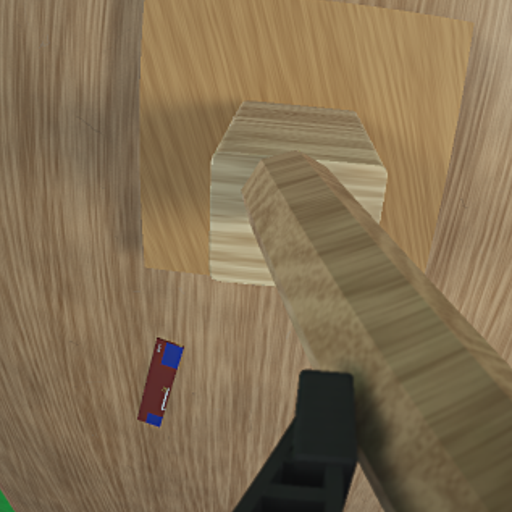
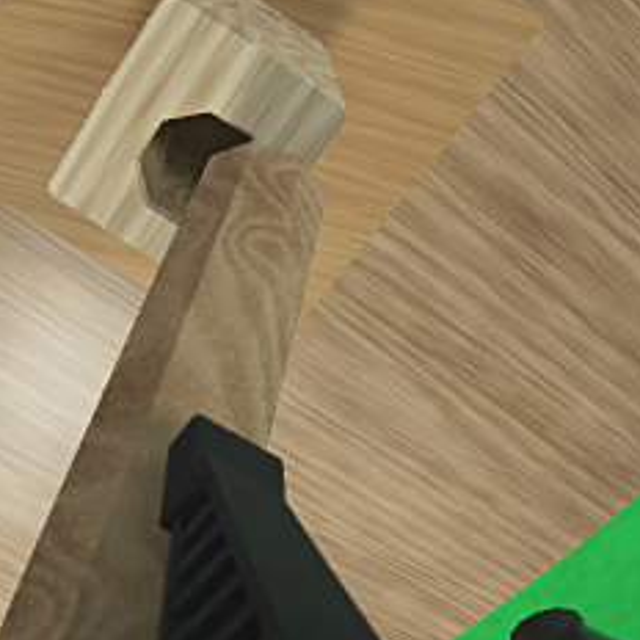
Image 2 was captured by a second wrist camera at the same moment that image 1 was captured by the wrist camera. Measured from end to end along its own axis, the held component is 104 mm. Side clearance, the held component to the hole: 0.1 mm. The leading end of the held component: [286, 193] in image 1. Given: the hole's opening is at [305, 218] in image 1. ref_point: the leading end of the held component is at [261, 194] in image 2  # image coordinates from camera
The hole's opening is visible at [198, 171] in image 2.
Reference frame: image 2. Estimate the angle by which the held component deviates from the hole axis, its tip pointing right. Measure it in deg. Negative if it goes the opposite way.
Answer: 8
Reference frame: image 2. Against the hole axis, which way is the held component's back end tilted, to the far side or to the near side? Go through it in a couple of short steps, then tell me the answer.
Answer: Tip at [261, 194]
50 mm back along its center line: [197, 381]
If it were straight, that would be at [254, 325]
The difference has a component of 71.9 px to the far side
At about 5.83 px/mm, that's 71.9 / 5.83 = 12.3 mm
Its back end leans asin(12.3 / 50) = 14° that way, so its tip points to the near side
Answer: Far side
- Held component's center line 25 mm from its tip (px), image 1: [316, 239]
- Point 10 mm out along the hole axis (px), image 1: [305, 234]
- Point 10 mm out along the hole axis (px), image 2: [193, 188]
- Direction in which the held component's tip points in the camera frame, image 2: [0.24, -0.65, 0.72]
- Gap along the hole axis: 9.3 mm
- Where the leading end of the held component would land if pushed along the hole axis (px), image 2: [262, 178]
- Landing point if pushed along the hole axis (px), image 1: [287, 180]
